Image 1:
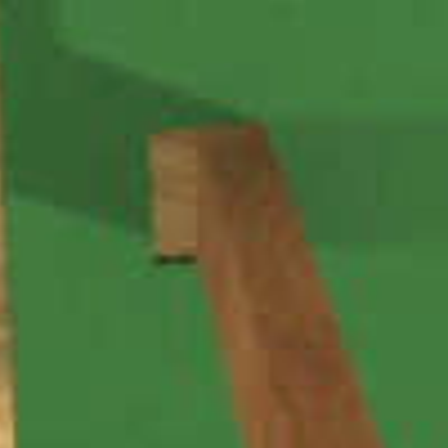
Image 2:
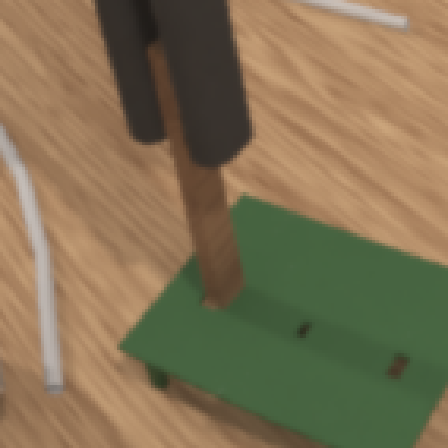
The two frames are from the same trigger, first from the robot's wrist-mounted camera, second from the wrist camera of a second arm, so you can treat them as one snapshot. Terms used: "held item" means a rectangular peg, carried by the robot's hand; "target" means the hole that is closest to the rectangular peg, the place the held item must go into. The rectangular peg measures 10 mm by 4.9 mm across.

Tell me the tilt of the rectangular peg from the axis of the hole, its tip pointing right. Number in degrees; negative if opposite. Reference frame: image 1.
0.0
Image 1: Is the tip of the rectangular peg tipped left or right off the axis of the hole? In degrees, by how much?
0.0°
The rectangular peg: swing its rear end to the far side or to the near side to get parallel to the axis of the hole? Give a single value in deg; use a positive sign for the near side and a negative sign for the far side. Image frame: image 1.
0.0
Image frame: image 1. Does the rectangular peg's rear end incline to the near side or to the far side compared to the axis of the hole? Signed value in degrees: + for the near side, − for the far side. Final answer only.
0.0
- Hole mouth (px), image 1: (189, 197)
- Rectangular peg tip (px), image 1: (228, 187)
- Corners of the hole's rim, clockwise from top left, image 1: (149, 132), (223, 127), (228, 261), (154, 266)
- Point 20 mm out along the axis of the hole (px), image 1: (218, 308)
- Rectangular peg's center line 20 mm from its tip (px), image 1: (262, 297)
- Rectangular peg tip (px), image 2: (227, 294)
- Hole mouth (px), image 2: (216, 292)
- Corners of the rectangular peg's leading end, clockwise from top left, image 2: (230, 278), (245, 285), (224, 311), (208, 304)
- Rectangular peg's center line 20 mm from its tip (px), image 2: (215, 245)
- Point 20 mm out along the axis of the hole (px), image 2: (204, 243)
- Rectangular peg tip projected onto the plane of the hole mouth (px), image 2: (227, 295)
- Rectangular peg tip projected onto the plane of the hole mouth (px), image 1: (228, 186)
